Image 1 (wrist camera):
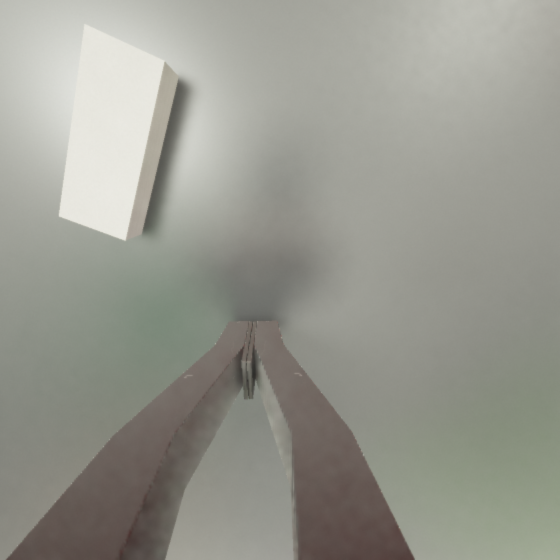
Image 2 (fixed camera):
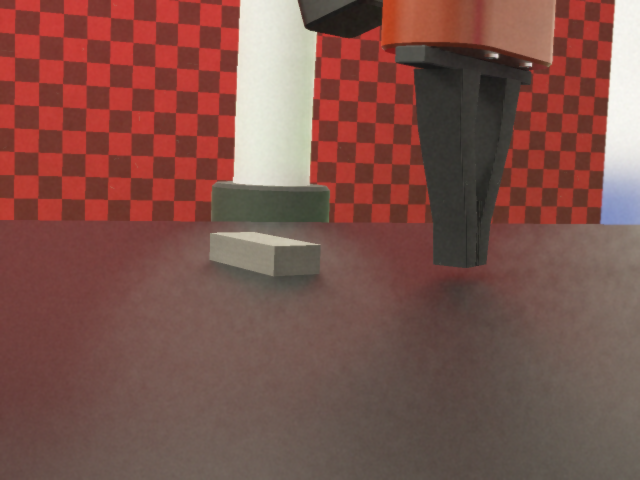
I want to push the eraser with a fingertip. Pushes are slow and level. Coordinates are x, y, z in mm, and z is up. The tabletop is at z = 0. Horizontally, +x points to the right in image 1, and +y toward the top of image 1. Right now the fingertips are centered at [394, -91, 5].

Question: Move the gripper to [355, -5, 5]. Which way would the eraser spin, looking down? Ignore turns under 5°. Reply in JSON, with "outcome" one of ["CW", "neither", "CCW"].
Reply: {"outcome": "CCW"}
